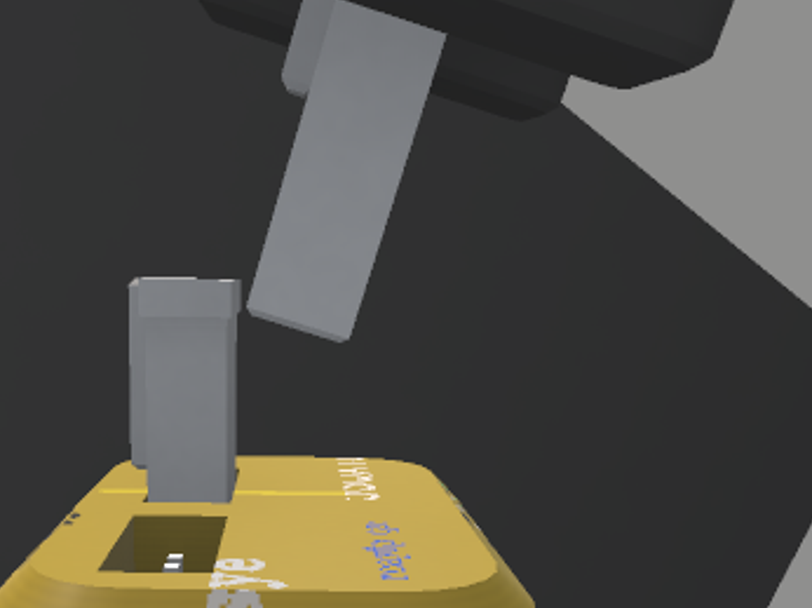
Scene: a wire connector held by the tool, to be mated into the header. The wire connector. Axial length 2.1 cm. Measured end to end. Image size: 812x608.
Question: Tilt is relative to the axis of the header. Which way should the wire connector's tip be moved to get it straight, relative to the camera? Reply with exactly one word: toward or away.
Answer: toward
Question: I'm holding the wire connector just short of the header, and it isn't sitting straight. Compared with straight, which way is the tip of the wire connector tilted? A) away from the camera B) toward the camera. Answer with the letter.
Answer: A
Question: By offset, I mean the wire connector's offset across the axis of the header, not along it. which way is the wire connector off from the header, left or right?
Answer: right
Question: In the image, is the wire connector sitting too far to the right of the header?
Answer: Yes
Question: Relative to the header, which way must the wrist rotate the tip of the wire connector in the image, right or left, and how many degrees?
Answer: Right, 16 degrees
